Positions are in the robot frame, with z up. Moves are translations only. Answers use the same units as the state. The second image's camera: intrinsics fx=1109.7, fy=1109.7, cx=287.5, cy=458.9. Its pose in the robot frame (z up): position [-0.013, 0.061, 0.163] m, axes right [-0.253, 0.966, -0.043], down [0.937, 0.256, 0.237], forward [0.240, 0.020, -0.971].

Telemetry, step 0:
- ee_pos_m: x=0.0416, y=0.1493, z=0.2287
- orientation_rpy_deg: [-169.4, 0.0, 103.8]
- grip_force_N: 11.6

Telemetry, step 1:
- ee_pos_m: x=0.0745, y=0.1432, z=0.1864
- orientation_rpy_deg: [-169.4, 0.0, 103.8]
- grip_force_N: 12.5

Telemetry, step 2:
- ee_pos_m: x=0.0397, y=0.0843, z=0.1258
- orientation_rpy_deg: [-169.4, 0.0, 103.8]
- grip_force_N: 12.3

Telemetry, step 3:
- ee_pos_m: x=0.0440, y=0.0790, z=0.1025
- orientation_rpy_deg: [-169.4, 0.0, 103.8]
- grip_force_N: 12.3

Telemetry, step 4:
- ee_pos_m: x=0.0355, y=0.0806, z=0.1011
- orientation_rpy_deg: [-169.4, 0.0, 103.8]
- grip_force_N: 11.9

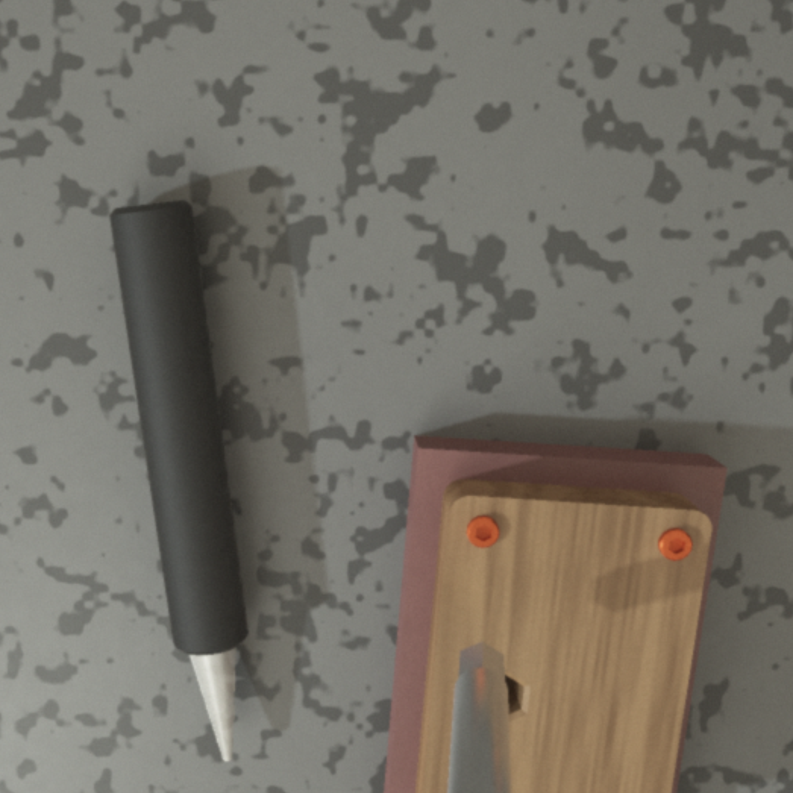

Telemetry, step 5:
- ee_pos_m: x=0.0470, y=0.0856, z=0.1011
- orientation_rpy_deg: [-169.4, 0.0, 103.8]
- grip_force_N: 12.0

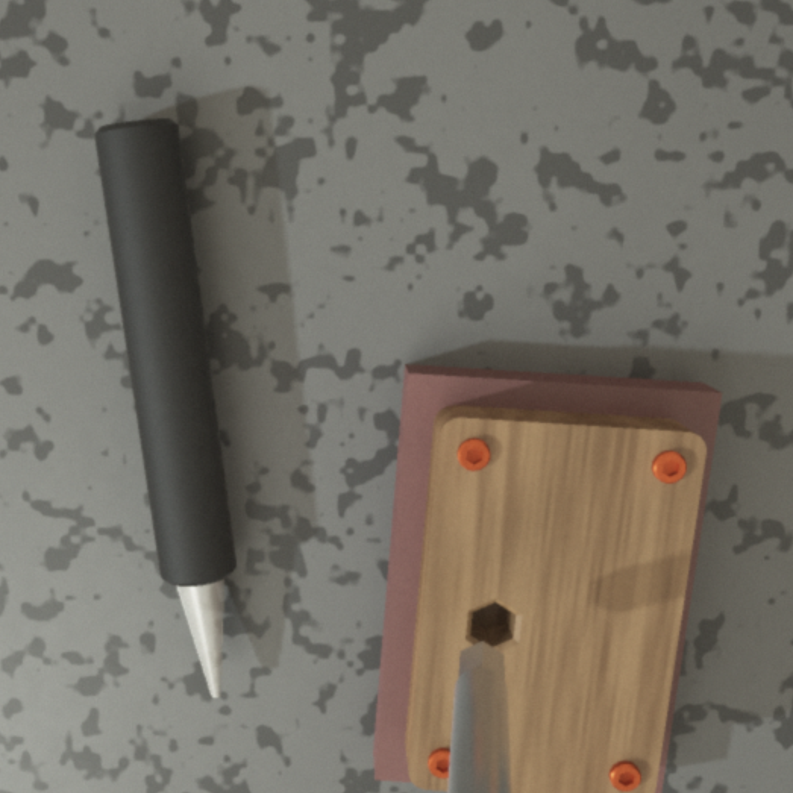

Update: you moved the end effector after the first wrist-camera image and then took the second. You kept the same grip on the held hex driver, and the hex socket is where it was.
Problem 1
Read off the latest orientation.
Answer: [-169.4, 0.0, 103.8]
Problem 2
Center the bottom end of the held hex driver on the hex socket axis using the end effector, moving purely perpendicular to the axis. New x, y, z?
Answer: x=0.0464, y=0.0894, z=0.1011
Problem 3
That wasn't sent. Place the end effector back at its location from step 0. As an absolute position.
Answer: x=0.0416, y=0.1493, z=0.2287
